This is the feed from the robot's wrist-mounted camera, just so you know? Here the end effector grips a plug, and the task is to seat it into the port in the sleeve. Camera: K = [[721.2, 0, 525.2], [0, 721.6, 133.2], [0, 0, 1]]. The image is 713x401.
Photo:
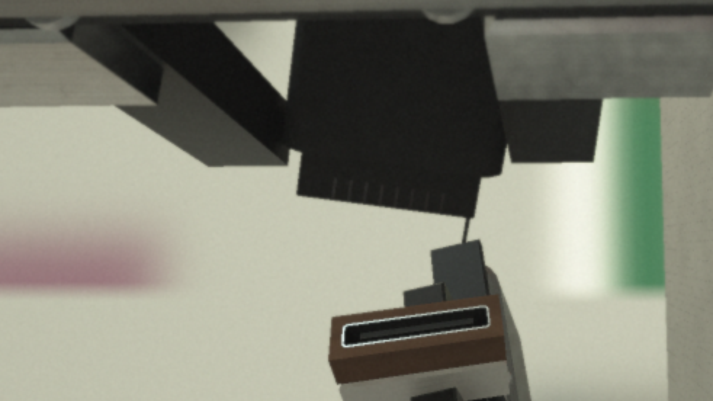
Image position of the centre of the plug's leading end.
(387, 203)
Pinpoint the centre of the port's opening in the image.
(416, 326)
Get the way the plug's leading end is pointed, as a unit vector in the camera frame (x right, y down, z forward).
[-0.18, 0.96, 0.20]
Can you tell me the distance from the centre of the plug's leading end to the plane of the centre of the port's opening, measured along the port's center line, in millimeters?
39.9
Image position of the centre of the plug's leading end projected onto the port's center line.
(386, 188)
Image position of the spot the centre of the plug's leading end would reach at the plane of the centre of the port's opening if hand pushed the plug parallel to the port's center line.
(418, 341)
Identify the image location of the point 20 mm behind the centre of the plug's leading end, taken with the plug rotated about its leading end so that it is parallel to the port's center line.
(366, 110)
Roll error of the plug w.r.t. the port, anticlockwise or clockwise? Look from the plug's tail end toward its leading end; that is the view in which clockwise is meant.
Clockwise
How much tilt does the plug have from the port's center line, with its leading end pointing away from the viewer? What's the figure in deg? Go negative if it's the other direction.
-23
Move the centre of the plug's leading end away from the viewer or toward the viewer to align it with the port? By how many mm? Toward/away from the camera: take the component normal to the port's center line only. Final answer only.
4.0 mm away
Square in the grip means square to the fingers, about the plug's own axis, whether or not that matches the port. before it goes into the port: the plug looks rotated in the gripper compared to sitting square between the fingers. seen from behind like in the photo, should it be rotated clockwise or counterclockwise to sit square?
clockwise
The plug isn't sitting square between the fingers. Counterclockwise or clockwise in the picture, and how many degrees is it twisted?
Counterclockwise, 10°
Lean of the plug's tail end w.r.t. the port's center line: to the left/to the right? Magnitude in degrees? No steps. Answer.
20° right
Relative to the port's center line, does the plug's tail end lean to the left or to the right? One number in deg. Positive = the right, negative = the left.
20
